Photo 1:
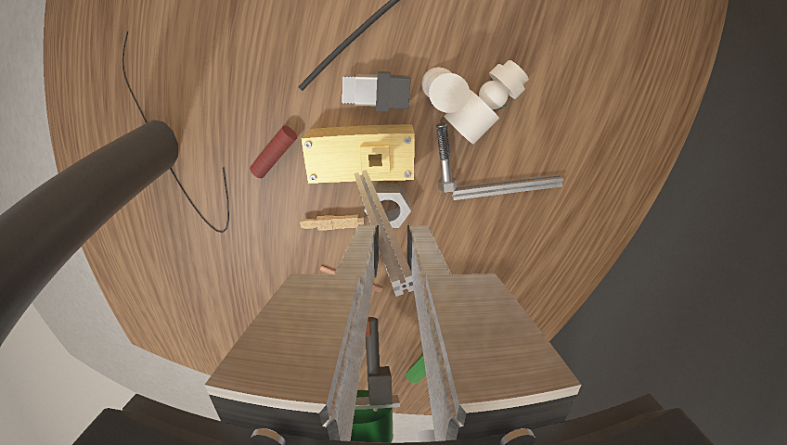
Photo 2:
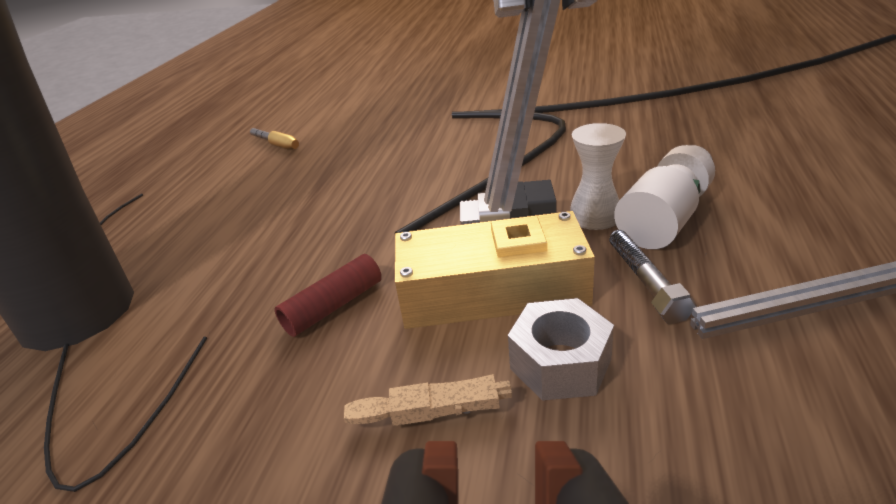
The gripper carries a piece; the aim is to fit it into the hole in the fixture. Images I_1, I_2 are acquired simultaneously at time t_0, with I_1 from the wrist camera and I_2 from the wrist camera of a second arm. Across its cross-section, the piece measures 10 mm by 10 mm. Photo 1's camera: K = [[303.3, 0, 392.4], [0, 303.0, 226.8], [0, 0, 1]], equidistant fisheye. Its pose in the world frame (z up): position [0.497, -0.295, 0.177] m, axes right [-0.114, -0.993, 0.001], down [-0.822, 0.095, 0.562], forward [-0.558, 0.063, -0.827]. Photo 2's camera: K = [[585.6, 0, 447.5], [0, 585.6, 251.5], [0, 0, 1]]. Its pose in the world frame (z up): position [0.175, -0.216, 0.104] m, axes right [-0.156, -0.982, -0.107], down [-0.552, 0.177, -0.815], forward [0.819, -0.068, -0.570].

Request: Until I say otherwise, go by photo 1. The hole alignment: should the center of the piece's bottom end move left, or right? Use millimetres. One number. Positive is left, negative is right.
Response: -8.2

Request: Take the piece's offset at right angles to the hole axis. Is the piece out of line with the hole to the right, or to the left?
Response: left

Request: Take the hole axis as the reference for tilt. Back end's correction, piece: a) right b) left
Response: b

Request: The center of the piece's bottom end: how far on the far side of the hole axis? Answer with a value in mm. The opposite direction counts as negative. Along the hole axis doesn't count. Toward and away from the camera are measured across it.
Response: 8.0

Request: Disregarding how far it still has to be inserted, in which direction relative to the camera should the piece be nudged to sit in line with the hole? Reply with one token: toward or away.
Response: toward

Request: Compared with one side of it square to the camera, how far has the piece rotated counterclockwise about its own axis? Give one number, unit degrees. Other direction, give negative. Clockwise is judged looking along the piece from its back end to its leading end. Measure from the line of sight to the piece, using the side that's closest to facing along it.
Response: -4

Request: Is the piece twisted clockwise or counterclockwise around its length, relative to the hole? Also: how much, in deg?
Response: counterclockwise, 11 degrees

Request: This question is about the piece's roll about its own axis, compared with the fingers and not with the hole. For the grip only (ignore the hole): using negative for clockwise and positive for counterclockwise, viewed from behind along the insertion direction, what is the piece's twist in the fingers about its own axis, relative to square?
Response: 12°
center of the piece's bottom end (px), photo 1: (361, 177)
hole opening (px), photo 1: (375, 160)
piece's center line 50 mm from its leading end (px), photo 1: (374, 209)
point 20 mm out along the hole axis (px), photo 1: (373, 170)
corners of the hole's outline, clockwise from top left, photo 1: (368, 154), (381, 154), (382, 166), (369, 166)
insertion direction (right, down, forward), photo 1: [0.00, -0.56, 0.83]
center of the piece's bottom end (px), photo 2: (497, 205)
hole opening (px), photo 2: (517, 231)
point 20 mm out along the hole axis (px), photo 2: (516, 195)
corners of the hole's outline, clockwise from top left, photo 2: (505, 226), (527, 224), (531, 236), (508, 239)
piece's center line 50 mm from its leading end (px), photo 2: (520, 101)
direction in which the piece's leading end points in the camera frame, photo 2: [-0.14, 0.82, 0.56]
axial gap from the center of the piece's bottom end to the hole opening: 19.3 mm
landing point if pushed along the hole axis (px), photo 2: (499, 240)
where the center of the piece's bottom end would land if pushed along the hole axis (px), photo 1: (363, 167)
